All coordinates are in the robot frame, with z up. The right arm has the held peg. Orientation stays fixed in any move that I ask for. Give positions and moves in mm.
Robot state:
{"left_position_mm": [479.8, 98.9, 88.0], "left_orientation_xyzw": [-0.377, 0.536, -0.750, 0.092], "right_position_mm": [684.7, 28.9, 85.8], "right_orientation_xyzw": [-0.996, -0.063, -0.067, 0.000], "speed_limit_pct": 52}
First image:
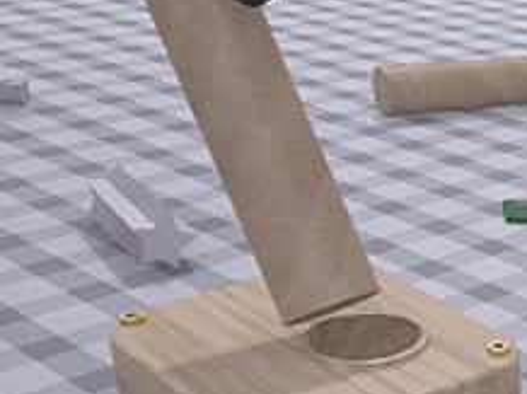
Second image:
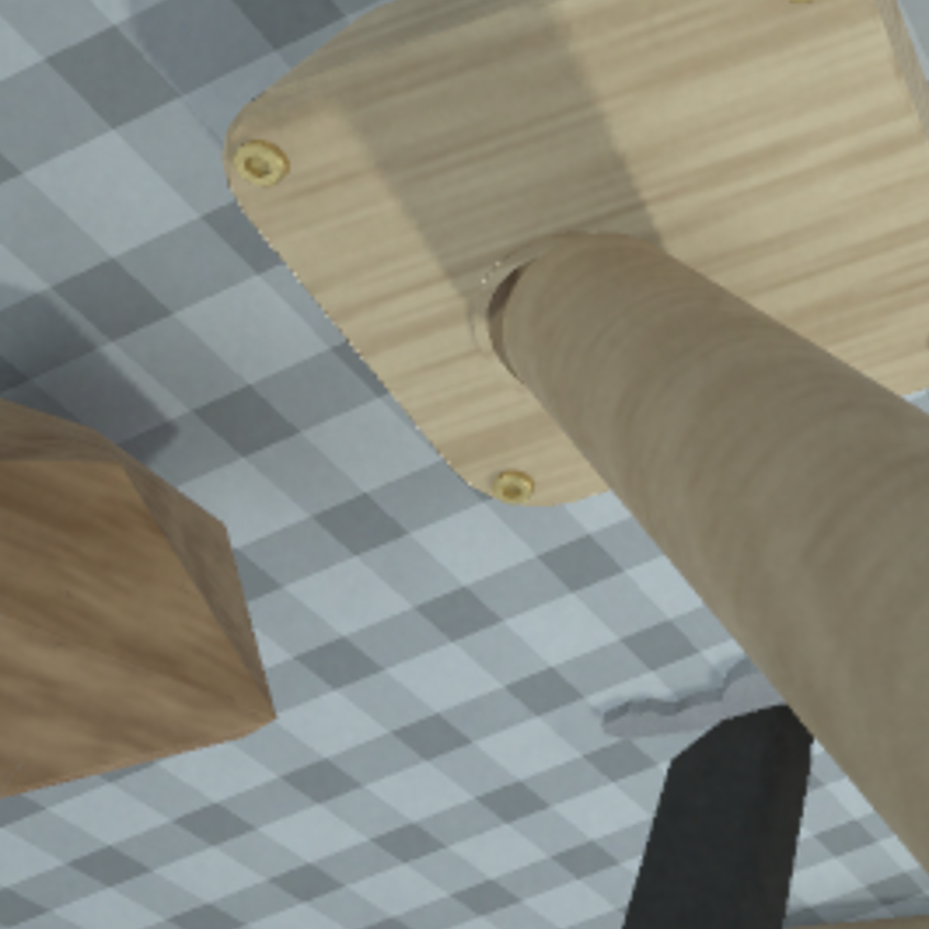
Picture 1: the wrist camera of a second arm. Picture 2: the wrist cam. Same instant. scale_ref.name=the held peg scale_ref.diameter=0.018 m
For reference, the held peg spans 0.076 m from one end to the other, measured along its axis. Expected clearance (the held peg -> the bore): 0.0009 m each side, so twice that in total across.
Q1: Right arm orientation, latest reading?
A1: [-0.996, -0.063, -0.067, 0.000]

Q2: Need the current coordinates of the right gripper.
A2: [684.7, 28.9, 85.8]

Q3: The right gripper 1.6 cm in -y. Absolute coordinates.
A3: [684.7, 12.9, 85.8]

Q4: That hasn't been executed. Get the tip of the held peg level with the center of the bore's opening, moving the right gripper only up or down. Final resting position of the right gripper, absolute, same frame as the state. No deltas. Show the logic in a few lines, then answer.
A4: Now at [684.7, 28.9, 85.8]
Move by [0.0, 0.0, -5.1]
x: 684.7 + 0.0 = 684.7
y: 28.9 + 0.0 = 28.9
z: 85.8 - 5.1 = 80.7
Final answer: [684.7, 28.9, 80.7]
